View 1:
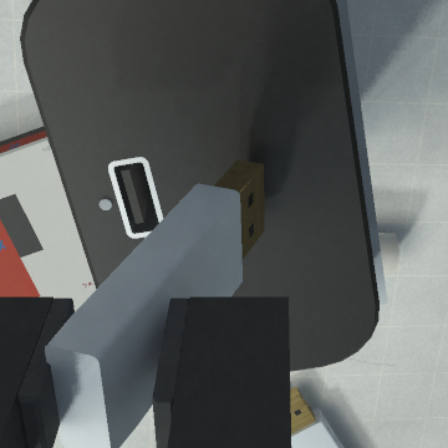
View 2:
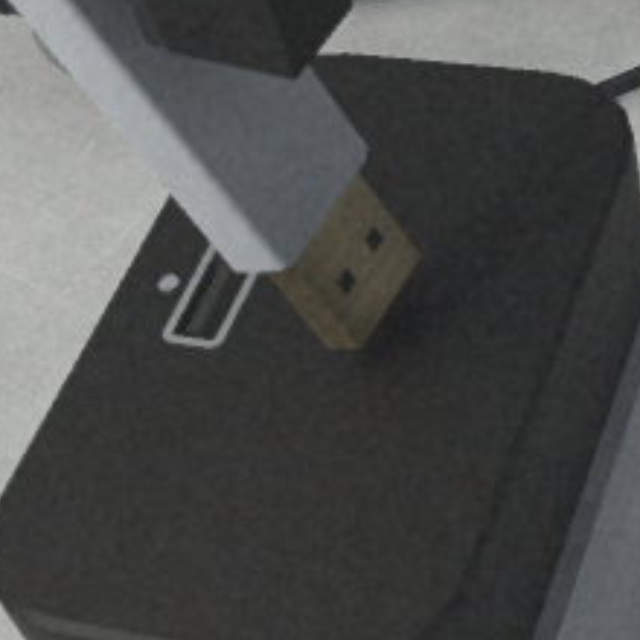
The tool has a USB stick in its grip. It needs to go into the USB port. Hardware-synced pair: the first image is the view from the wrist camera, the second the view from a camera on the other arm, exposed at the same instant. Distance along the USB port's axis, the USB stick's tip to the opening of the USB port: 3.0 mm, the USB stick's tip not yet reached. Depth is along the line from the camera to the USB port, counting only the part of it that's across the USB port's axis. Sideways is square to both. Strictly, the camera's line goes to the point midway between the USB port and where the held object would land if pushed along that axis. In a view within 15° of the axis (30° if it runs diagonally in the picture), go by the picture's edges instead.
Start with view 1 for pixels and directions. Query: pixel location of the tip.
(251, 195)

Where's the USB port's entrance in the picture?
(137, 198)

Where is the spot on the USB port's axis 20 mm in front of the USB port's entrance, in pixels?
(121, 263)

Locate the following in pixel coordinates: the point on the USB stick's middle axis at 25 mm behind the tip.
(182, 279)

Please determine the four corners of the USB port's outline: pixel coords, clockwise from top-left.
(112, 166), (142, 161), (160, 229), (132, 234)

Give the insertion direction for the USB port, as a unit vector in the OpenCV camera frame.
[-0.02, -0.50, 0.86]

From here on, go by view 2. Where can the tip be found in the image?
(376, 302)

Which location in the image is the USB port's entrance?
(216, 291)

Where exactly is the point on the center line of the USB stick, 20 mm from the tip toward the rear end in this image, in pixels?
(254, 147)

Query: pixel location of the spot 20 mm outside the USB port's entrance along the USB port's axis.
(154, 143)

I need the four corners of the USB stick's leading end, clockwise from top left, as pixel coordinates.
(389, 257), (422, 256), (362, 350), (328, 350)

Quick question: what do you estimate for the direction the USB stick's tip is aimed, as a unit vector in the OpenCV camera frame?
[0.47, 0.65, 0.60]

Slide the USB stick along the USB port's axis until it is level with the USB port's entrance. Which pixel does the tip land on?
(383, 323)

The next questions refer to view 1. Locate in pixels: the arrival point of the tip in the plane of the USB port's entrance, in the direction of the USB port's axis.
(251, 187)

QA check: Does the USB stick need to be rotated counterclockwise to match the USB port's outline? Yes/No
Yes

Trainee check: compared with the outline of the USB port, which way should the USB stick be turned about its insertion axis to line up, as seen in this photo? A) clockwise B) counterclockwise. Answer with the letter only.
B

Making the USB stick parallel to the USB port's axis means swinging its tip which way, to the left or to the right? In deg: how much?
left, 21.1 degrees

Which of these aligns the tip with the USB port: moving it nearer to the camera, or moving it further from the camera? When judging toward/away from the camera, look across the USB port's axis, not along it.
further

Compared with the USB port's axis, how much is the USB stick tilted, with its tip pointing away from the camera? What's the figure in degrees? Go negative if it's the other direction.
-5.5

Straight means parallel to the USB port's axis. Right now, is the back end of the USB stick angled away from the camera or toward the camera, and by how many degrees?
Away from the camera, 5.5 degrees
